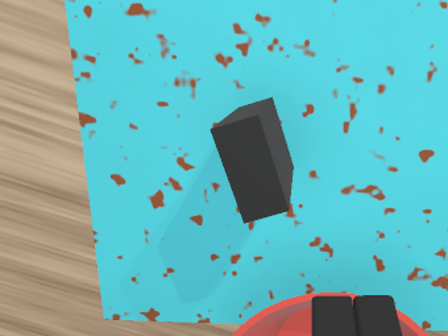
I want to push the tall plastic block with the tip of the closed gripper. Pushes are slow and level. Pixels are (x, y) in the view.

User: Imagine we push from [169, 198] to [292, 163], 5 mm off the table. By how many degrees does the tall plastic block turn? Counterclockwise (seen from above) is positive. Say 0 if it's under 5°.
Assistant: 58
